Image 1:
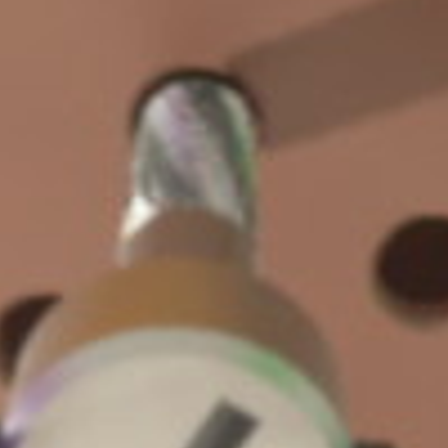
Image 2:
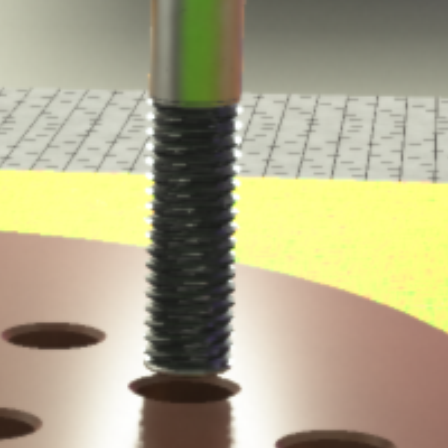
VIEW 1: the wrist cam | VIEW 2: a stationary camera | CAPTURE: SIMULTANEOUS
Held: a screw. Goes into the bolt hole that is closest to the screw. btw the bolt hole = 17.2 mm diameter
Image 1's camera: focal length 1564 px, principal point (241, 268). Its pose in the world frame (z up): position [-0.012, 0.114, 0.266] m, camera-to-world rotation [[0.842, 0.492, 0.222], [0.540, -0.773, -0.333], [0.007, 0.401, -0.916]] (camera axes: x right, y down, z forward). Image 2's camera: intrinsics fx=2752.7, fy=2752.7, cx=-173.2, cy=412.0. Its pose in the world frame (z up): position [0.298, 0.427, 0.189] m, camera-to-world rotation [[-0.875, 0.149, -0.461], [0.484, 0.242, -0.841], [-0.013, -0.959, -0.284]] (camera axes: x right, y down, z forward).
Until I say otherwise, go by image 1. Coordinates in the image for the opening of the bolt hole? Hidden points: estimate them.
(197, 127)

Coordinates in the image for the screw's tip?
(197, 133)

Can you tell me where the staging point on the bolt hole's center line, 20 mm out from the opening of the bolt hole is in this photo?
(194, 176)

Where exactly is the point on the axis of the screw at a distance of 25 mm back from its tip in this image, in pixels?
(193, 197)

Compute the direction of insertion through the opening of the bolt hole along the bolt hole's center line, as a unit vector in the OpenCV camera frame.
[-0.01, -0.40, 0.92]

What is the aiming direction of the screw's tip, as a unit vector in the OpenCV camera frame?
[-0.01, -0.40, 0.92]

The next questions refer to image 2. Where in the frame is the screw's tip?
(187, 366)

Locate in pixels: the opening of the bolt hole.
(184, 387)

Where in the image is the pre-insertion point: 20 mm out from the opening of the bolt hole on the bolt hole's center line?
(187, 275)

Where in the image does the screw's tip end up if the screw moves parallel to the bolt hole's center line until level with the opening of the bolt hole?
(187, 387)

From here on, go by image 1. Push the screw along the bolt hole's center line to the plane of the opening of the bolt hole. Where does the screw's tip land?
(197, 124)
